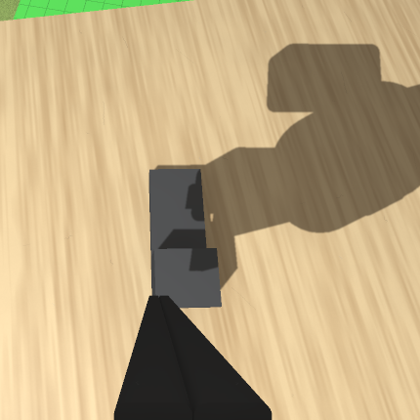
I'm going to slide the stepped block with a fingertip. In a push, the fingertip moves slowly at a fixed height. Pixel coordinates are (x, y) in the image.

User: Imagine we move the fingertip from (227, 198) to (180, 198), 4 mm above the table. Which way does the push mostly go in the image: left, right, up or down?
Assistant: left

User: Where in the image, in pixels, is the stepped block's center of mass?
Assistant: (179, 252)

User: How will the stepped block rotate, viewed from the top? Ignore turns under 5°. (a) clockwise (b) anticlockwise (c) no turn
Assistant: b
